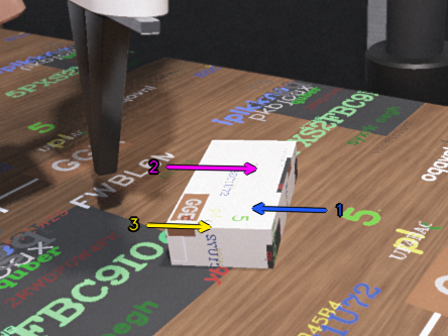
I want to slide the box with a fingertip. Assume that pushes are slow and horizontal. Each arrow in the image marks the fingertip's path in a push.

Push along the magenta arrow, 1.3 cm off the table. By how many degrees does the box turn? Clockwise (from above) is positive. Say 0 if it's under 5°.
31
